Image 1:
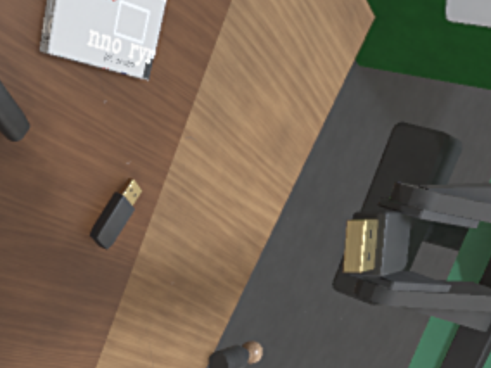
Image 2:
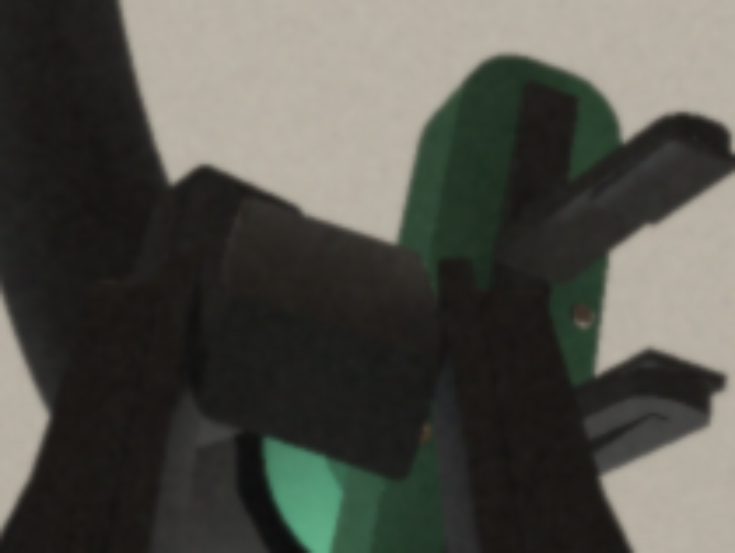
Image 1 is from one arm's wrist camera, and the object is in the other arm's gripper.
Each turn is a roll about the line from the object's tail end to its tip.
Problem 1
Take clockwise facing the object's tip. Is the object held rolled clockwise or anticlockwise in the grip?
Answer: Anticlockwise
